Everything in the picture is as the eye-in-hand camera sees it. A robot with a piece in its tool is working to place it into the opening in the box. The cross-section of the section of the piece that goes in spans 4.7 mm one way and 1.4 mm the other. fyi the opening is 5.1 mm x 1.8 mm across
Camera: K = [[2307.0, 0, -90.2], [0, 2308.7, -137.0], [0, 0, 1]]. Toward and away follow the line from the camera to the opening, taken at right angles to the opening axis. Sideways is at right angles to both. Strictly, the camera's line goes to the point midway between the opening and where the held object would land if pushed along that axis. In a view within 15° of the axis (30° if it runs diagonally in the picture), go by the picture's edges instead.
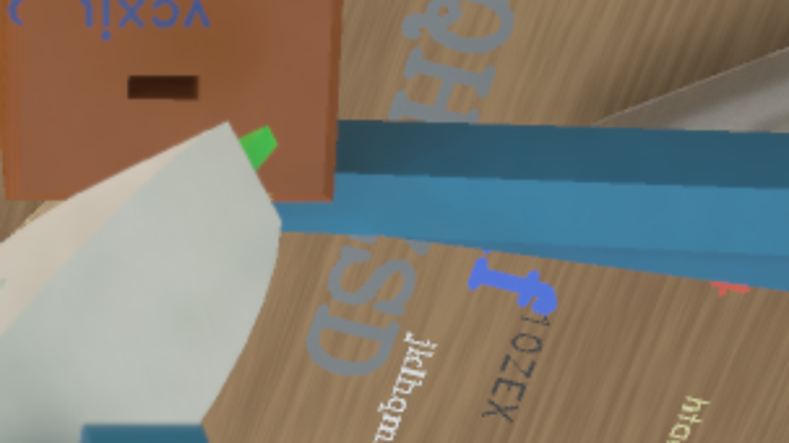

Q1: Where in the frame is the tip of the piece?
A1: (243, 148)
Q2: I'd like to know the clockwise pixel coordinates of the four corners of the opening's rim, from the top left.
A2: (128, 75), (199, 75), (198, 99), (127, 99)
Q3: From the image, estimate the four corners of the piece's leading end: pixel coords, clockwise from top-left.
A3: (208, 152), (268, 124), (278, 143), (218, 171)
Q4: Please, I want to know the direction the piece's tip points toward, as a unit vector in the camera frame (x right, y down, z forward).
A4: [0.34, -0.12, 0.93]
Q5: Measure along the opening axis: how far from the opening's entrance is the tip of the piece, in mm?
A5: 7.4 mm
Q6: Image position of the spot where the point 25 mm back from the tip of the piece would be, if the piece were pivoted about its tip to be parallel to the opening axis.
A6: (303, 302)
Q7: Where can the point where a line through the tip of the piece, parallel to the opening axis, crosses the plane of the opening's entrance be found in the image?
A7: (228, 111)
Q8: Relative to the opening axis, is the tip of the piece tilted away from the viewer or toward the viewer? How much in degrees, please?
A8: 12.7 degrees away
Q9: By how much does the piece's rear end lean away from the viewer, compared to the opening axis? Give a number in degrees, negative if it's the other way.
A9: -12.7
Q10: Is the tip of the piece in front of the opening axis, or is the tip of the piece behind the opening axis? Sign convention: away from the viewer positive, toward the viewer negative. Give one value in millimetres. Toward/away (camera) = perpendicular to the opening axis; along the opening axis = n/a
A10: 3.3
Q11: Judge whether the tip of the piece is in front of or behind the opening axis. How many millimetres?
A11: 3.3 mm behind
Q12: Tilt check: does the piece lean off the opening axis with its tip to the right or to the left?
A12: right
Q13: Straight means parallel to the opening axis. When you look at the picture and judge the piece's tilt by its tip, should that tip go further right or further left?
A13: The tip should go further left.
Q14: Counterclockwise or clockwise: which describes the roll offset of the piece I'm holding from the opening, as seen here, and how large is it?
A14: Counterclockwise, 31.1°.
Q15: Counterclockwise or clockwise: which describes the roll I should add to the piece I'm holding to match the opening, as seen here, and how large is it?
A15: Clockwise, 31.1°.
